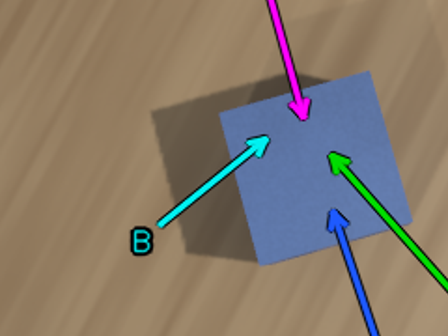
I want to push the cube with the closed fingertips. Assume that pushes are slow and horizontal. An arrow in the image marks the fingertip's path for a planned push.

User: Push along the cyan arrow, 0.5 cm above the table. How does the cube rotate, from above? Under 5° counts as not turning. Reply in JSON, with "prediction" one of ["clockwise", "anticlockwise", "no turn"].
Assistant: {"prediction": "clockwise"}
